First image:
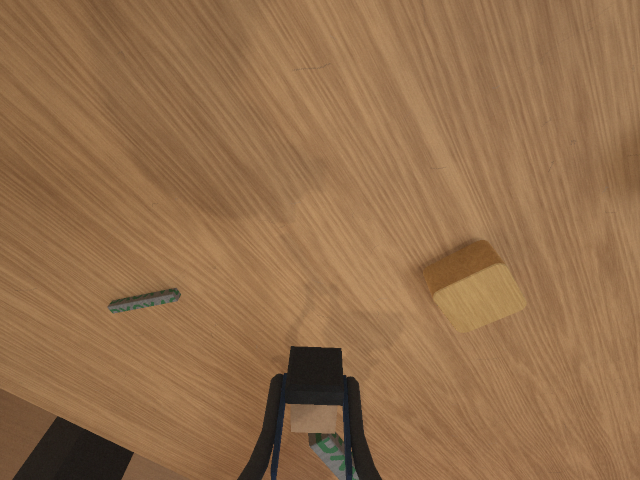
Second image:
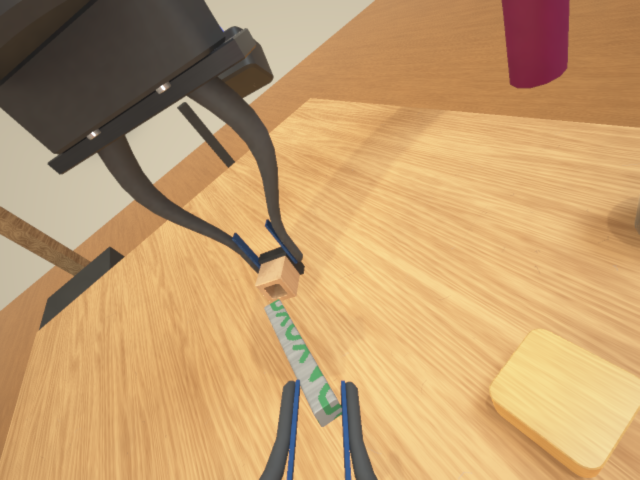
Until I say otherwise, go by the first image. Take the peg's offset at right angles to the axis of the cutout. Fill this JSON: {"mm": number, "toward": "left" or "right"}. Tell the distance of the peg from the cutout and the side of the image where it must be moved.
{"mm": 1.6, "toward": "left"}

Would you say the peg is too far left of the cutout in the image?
No

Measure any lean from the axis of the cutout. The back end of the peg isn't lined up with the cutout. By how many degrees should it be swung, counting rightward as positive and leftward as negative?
-32°

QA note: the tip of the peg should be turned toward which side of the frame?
Right

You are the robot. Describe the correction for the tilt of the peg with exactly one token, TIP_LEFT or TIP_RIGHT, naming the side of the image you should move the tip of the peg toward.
TIP_RIGHT

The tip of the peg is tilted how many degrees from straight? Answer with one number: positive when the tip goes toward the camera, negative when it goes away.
-2°

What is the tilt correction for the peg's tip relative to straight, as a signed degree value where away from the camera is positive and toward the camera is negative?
-2°

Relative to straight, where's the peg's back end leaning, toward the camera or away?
It's leaning toward the camera.
